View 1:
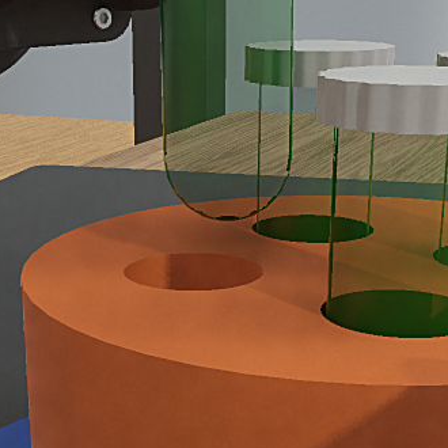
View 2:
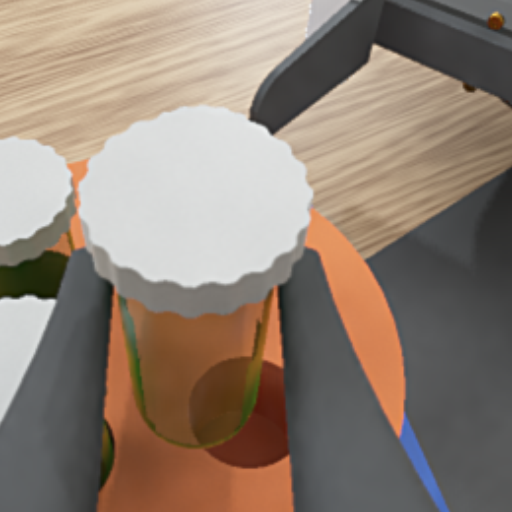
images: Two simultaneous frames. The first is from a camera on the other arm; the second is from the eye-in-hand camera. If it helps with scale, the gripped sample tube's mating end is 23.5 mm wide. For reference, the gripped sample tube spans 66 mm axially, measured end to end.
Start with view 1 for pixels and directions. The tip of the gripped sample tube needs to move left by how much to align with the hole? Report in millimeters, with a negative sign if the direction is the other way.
6.3
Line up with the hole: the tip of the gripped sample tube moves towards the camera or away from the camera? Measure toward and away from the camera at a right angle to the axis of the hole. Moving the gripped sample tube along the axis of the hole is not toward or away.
towards
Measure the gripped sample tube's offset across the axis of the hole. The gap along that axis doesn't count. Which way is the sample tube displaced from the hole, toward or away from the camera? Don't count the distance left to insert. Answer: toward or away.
away
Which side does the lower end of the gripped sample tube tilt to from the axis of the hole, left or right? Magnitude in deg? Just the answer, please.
right, 1°
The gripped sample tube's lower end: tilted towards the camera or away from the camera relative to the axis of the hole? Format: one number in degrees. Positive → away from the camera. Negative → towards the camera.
1
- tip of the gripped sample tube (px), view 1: [227, 218]
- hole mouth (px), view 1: [193, 270]
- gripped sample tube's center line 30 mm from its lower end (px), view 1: [227, 52]
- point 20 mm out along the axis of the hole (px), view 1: [193, 160]
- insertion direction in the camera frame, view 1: [0.00, 0.93, 0.36]
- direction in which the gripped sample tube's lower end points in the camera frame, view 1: [0.02, 0.93, 0.37]
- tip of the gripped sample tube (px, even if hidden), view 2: [195, 409]
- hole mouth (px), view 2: [247, 409]
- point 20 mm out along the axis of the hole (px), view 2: [252, 365]
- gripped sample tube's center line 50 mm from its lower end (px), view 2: [195, 264]
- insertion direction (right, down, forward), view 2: [0.02, 0.61, 0.79]
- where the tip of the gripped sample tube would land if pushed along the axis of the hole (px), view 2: [195, 424]
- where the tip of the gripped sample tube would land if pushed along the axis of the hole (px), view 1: [227, 257]
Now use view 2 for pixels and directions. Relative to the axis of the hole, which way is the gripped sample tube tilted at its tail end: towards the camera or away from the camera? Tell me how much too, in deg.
0°
